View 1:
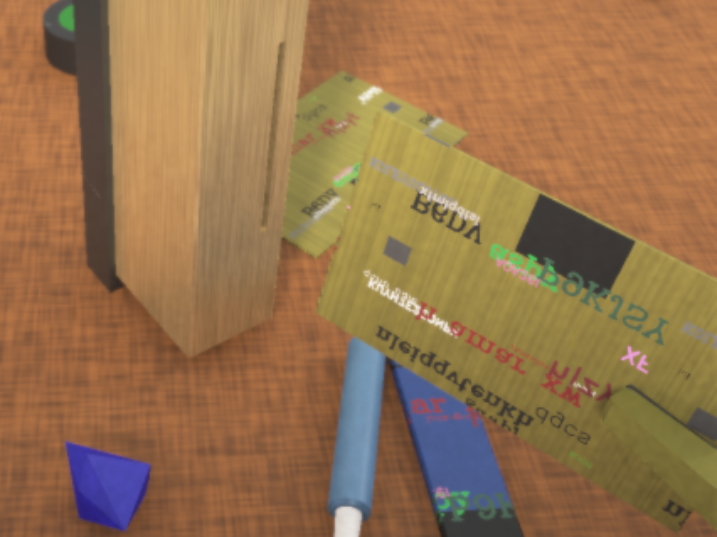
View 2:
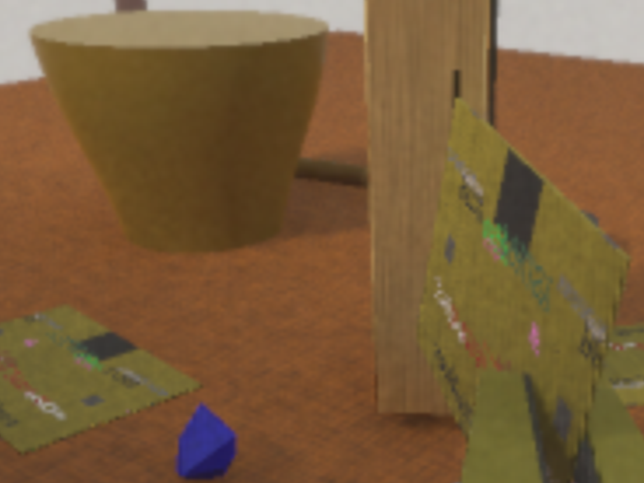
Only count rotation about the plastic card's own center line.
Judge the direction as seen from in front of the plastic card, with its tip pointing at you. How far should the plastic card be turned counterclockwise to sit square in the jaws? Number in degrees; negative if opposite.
0
